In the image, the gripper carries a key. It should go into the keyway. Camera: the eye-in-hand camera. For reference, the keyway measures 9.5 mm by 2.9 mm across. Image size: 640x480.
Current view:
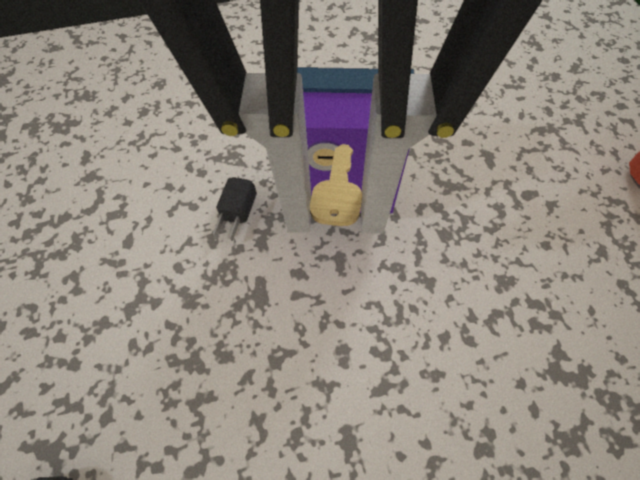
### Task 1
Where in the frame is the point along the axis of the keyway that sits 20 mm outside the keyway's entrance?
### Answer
[324, 184]

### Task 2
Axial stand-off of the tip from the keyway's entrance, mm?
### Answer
26 mm

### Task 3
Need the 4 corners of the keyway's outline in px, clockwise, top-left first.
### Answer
[317, 155], [333, 155], [333, 159], [317, 159]

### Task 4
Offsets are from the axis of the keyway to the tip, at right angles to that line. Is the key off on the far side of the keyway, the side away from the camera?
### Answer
No

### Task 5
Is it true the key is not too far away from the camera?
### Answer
Yes

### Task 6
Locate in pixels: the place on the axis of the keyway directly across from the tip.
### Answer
[324, 193]

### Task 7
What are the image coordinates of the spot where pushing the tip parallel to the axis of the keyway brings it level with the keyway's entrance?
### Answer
[345, 107]

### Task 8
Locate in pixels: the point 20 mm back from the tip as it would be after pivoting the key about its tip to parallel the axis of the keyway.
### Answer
[345, 179]

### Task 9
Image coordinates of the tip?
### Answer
[345, 146]

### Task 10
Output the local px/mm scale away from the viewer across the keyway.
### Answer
1.2

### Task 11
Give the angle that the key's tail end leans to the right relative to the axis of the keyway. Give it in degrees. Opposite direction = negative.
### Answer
-7

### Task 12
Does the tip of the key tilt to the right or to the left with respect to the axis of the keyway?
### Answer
Right

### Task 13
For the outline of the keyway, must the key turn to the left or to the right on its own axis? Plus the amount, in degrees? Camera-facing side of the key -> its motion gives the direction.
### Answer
1° right

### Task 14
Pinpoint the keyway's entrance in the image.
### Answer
[325, 157]

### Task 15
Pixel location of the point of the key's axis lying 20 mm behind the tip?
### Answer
[340, 178]

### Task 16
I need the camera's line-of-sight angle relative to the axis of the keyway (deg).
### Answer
48

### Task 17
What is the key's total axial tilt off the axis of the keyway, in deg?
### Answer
7
